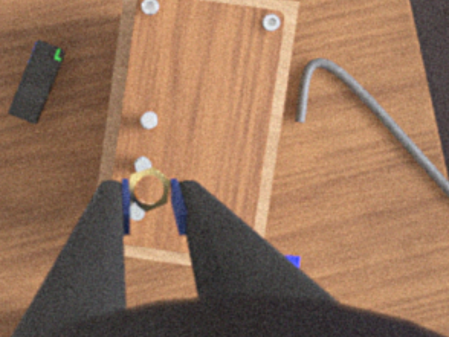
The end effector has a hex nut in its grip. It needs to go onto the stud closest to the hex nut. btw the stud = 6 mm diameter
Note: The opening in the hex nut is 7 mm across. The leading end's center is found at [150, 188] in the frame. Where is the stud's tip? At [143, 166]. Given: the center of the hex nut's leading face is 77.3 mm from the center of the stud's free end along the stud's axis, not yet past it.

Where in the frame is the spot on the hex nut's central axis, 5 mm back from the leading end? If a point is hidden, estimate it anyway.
[148, 189]

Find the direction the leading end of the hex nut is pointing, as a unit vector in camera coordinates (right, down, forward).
[0.10, 0.00, 0.99]

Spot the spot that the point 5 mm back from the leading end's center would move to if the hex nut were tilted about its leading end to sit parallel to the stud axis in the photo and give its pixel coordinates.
[150, 190]

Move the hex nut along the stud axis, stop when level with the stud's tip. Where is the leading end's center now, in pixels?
[143, 173]

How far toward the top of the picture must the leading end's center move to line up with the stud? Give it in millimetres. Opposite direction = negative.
2.6

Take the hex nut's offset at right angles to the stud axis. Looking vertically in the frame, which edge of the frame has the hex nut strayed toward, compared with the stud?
The bottom edge
